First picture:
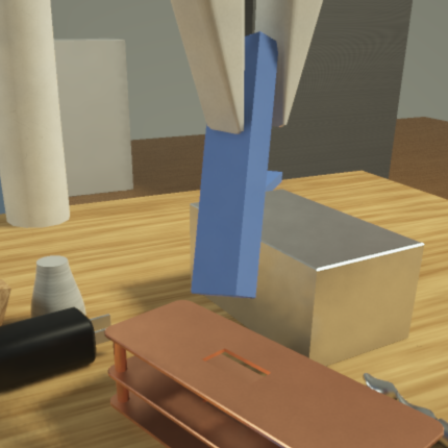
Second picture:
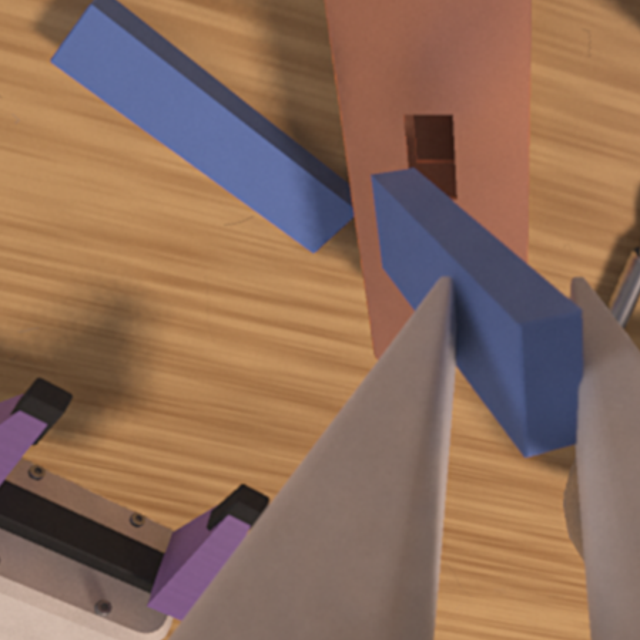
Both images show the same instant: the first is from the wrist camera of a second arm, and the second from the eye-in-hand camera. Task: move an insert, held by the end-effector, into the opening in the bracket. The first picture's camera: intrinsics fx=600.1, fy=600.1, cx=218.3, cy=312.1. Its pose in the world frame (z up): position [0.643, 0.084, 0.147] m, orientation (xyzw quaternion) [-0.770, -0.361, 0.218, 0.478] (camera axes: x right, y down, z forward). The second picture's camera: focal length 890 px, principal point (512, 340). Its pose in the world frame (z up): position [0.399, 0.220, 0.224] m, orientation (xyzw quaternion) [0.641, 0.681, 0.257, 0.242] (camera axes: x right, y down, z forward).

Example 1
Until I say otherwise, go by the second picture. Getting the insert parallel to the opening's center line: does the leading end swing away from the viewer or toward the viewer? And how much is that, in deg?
20° toward
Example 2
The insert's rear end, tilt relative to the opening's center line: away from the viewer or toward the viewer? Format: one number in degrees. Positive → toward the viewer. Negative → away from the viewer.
20
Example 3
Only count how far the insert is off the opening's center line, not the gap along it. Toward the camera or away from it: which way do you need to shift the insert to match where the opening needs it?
Away
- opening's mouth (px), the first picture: (235, 365)
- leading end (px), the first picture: (222, 296)
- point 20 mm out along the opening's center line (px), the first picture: (237, 315)
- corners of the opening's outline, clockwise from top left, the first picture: (201, 359), (224, 348), (271, 372), (247, 385)
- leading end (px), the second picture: (397, 218)
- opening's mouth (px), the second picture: (431, 159)
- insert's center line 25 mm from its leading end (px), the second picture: (430, 254)
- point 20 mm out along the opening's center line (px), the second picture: (425, 204)
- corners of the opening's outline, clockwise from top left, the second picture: (403, 114), (453, 114), (457, 200), (410, 200)
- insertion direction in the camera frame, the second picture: [0.00, -0.66, 0.75]
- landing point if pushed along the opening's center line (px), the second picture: (408, 152)
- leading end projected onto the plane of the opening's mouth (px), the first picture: (221, 369)
